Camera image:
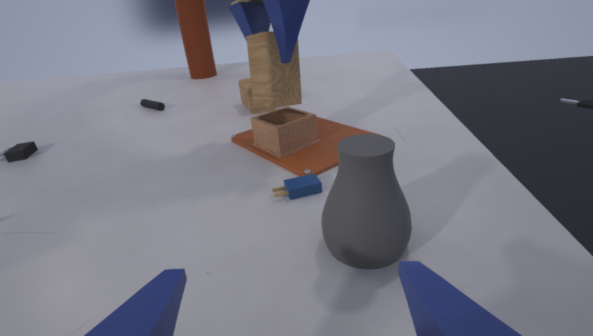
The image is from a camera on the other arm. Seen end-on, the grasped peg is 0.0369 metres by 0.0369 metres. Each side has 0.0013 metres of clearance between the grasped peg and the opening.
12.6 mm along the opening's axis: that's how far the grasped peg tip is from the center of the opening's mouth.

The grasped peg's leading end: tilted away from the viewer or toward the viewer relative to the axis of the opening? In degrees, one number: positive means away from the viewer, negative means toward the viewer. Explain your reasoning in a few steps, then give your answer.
If it were straight, the grasped peg would be seen about 74° from end-on
It's seen about 85° from end-on
Its top leans 85 - 74 = 11° away from the viewer, so its leading end points toward the viewer
So: -11
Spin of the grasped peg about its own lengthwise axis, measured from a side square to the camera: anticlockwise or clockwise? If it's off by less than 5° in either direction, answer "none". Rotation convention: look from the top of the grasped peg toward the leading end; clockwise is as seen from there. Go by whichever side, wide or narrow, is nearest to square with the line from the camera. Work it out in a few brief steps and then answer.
Across its leading end, its midline runs from [260, 107] to [293, 102]
Square to the camera, that would run from [258, 106] to [296, 103]
So it's rolled about 32° anticlockwise
So: anticlockwise
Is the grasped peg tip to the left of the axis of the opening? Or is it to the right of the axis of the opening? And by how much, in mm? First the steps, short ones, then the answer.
Leading end at [277, 105], opening at [282, 116]
Gap along the axis ≈ 12.6 mm
Pushed straight in, it lands at [278, 117]
Its miss has a component of 3.9 px to the left
Scale that way ≈ 1.01 px/mm
Offset = 3.9 / 1.01 = 3.9 mm
So: left, 3.9 mm
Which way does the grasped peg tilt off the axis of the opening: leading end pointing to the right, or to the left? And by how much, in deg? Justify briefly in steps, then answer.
Leading end at [277, 105]
50 mm back along its center line: [272, 50]
If it were straight, that would be at [270, 50]
The difference has a component of 2.1 px to the right
At about 1.1 px/mm, that's 2.1 / 1.1 = 1.9 mm
Its top leans asin(1.9 / 50) = 2° that way, so its leading end points to the left
So: left, 2°
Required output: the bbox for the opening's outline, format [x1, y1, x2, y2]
[255, 107, 310, 125]
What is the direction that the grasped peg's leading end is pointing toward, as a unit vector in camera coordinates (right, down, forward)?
[0.07, 0.95, 0.29]
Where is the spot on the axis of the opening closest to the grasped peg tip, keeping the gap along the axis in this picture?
[281, 103]
